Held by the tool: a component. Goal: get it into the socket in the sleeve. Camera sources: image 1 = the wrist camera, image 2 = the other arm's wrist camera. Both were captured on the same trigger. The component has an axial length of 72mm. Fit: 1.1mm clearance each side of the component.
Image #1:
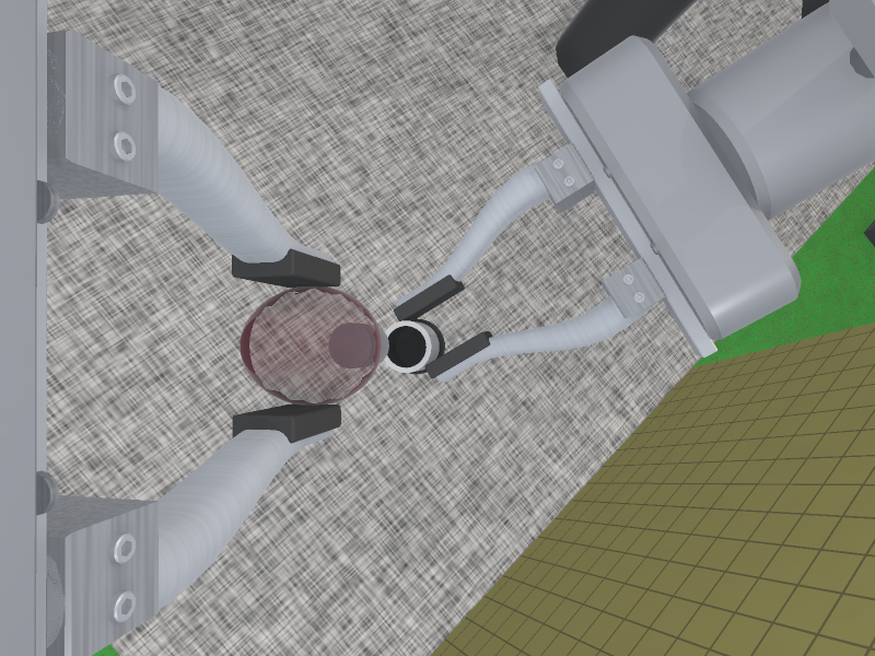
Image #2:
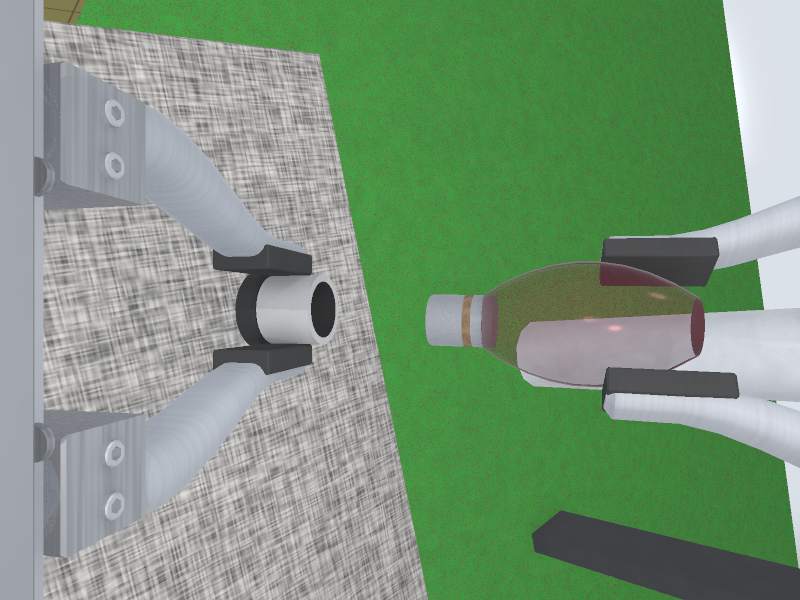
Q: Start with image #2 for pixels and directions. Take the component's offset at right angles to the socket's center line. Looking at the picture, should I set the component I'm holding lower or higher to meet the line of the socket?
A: higher

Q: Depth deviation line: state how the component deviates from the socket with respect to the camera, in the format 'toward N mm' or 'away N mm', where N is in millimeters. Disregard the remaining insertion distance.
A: away 4.0 mm

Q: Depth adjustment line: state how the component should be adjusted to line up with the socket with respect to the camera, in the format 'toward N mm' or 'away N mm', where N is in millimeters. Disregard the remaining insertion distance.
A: toward 4.0 mm

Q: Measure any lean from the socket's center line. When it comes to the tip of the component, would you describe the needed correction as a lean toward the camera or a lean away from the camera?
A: Away
